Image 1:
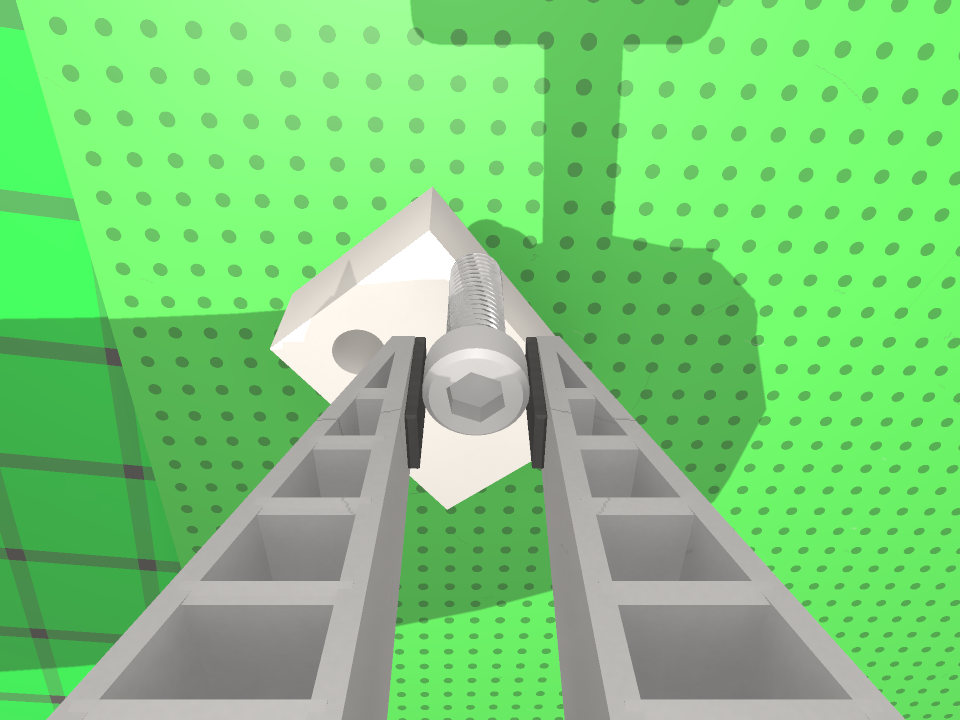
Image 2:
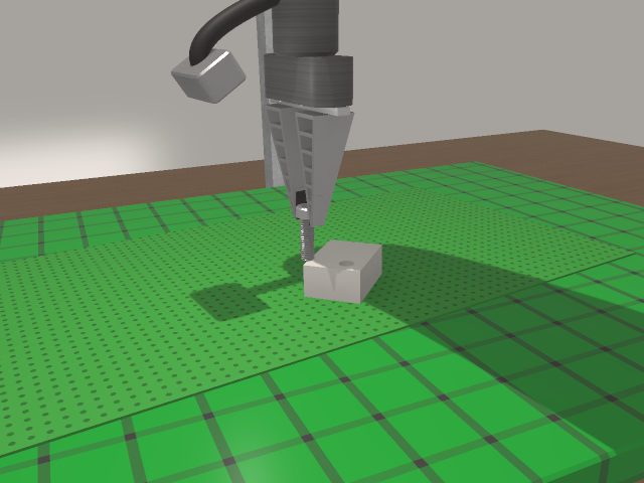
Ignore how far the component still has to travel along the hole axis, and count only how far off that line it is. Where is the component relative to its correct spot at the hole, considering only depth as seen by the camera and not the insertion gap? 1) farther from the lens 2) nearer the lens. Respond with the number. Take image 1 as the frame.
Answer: 2

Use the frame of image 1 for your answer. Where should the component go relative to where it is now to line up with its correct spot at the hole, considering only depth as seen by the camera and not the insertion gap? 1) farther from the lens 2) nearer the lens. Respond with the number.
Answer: 1

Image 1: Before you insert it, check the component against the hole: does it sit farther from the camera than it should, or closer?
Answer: Closer

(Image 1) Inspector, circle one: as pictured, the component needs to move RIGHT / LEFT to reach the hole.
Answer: Left
